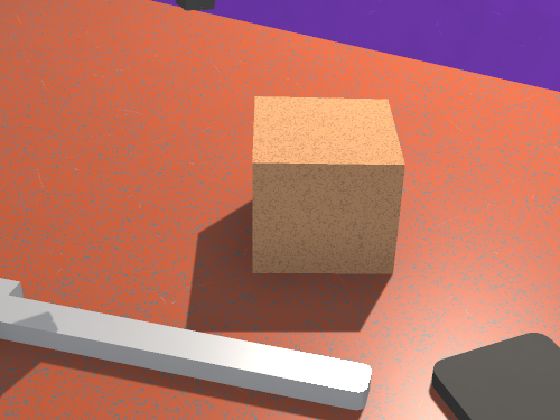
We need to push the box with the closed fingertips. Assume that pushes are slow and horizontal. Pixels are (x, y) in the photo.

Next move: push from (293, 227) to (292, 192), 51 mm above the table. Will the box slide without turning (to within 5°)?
No
